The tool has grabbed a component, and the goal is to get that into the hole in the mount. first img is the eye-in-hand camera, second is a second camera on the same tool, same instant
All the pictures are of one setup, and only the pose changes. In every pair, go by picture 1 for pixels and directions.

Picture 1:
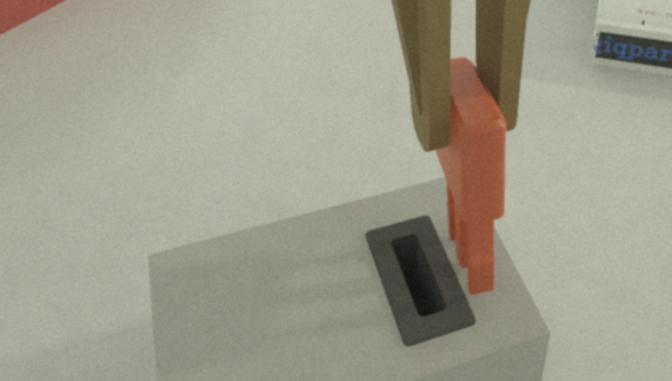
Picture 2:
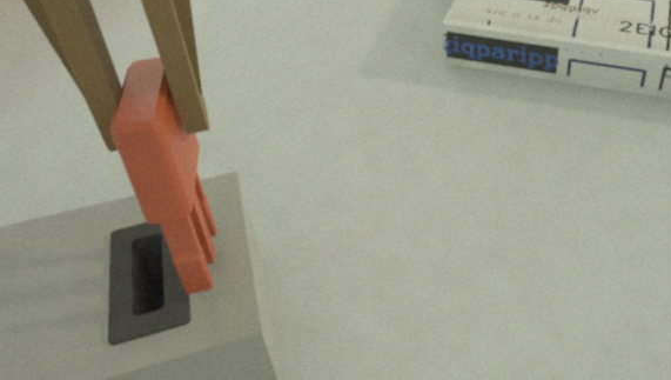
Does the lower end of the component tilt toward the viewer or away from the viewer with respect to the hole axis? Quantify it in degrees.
Toward, 6°
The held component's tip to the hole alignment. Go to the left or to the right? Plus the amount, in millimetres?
Left, 10.7 mm
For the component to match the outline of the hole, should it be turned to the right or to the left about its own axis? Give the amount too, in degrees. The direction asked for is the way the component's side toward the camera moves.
Right, 6°

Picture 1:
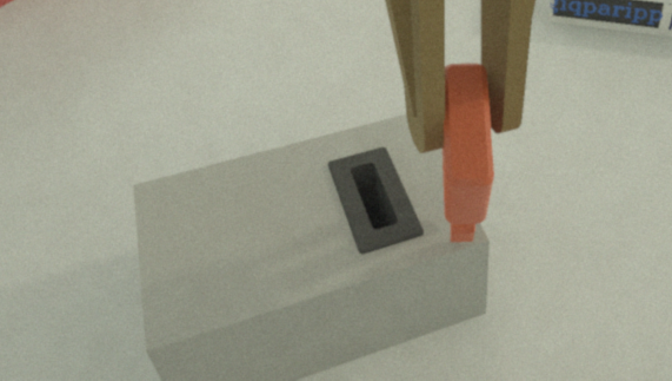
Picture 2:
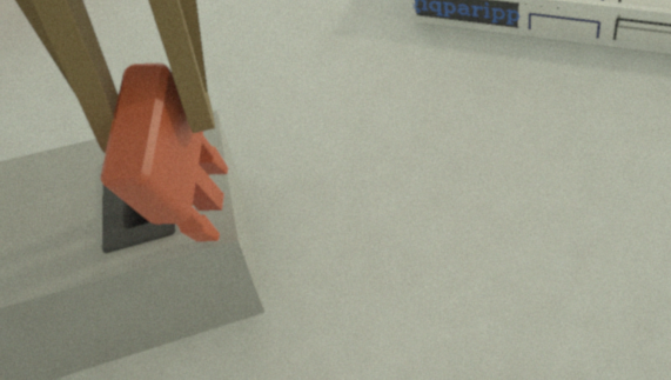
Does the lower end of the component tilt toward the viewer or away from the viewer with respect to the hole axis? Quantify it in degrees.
Away, 21°
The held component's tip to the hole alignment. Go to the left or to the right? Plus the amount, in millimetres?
Left, 19.2 mm
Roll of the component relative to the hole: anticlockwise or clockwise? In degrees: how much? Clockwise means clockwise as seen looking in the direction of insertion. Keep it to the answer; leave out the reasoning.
Clockwise, 19°

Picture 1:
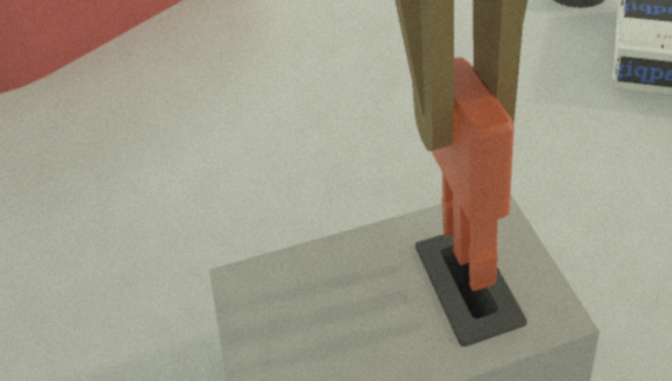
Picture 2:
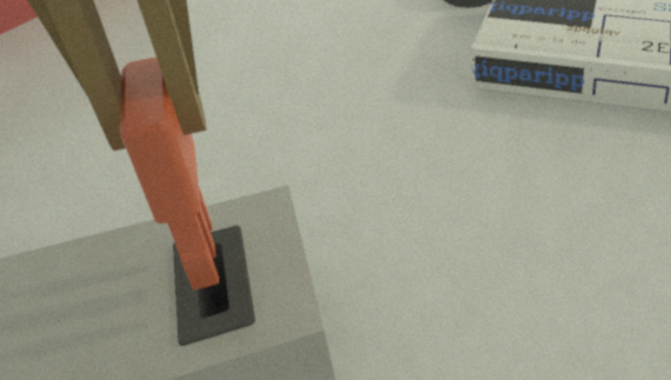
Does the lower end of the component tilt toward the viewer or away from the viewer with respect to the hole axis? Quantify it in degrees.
0°
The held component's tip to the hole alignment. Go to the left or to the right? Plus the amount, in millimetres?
0.0 mm
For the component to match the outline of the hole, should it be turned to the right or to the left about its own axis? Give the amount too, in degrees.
0°

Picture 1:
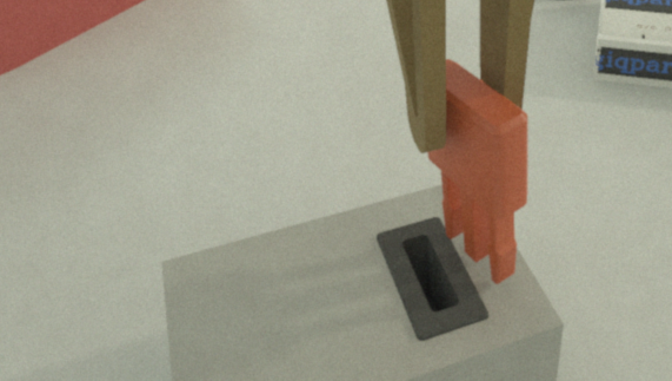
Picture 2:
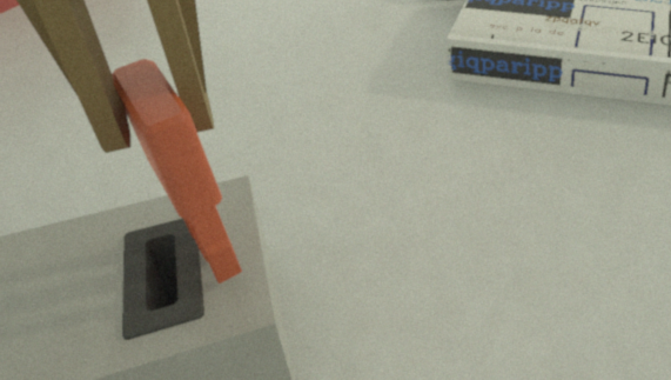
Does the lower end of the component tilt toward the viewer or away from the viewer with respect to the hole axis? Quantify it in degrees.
Away, 1°
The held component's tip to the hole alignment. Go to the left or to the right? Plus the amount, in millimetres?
Left, 10.4 mm
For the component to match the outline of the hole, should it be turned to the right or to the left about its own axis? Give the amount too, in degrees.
Left, 15°

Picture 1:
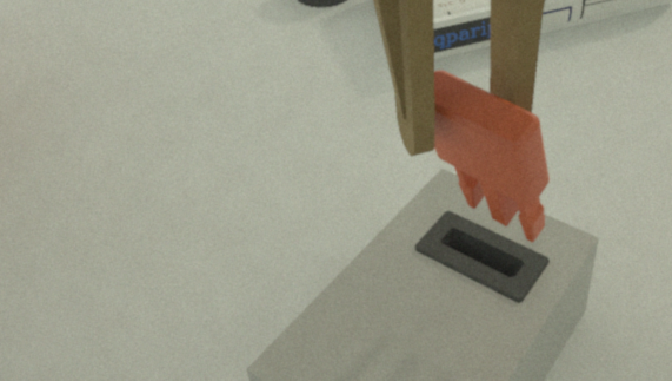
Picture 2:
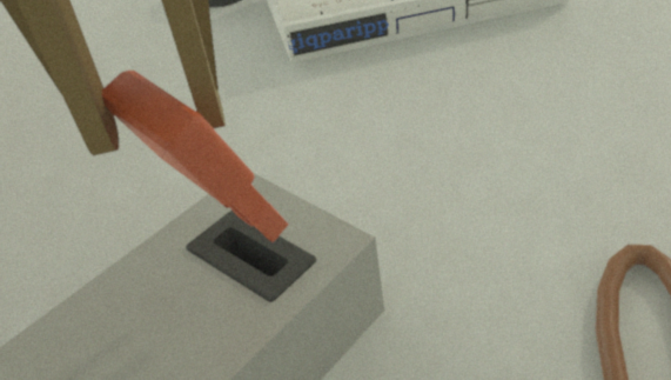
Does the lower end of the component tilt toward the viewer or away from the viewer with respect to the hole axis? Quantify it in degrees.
Away, 18°
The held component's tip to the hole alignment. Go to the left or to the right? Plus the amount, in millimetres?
Left, 5.0 mm
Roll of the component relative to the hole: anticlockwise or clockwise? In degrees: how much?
Clockwise, 5°
